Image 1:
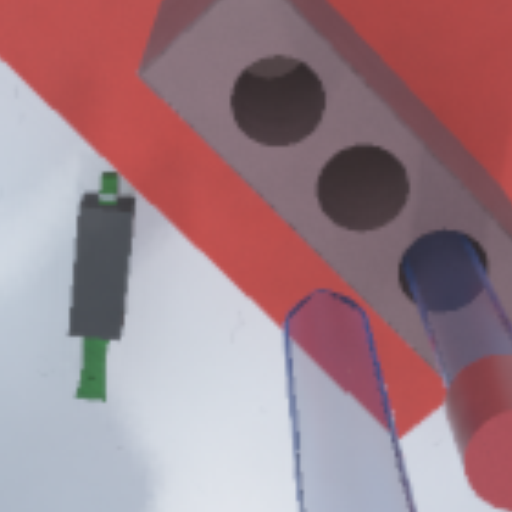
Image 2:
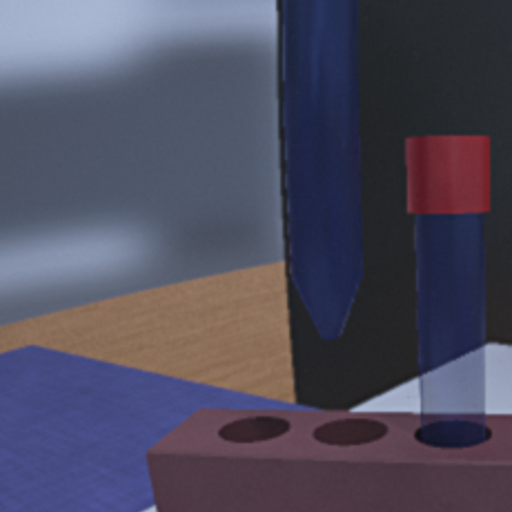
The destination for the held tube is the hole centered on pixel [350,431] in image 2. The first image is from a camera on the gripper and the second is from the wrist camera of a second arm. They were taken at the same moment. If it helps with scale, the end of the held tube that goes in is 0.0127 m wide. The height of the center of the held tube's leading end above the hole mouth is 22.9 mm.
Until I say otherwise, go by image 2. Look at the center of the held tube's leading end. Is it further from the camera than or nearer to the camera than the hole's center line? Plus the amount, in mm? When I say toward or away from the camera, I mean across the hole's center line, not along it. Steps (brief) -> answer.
Image 2: tip at (331, 337), hole at (350, 431)
Image 1: tip at (320, 297), hole at (362, 188)
Let g be the gap along the axis, d the offset away from image 2's camera, and s the offset to the right in image 2
s ≈ -2.5 mm
In image 2 it looks 17.0 mm out along the axis: 0.94 g + 0.35 d = 17.0
In image 1 it looks -11.2 mm across the axis (right is positive): 0.76 d + 0.65 s = -11.2
Solving: g = 22.8 mm, d = -12.6 mm
Final answer: Nearer, 12.6 mm
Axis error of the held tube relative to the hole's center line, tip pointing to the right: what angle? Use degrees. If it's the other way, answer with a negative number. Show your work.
Tip at (331, 337)
50 mm back along its center line: (320, 53)
If it were straight, that would be at (320, 53)
The difference has a component of 0.0 px to the left
At about 5.87 px/mm, that's 0.0 / 5.87 = 0.0 mm
Its back end leans asin(0.0 / 50) = 0° that way
Final answer: 0
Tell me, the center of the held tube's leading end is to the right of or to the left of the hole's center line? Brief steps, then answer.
Tip at (331, 337), hole at (350, 431)
Gap along the axis ≈ 22.9 mm
Pushed straight in, it lands at (339, 455)
Its miss has a component of 12.6 px to the left
Scale that way ≈ 5.07 px/mm
Offset = 12.6 / 5.07 = 2.5 mm
Final answer: Left
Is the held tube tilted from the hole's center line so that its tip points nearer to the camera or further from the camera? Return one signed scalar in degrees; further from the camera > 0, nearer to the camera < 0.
0
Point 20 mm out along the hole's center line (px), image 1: (376, 233)
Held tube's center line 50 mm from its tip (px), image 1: (353, 492)
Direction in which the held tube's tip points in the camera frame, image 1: [0.01, -0.31, 0.95]
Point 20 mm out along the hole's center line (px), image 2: (344, 336)
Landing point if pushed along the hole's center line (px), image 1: (310, 240)
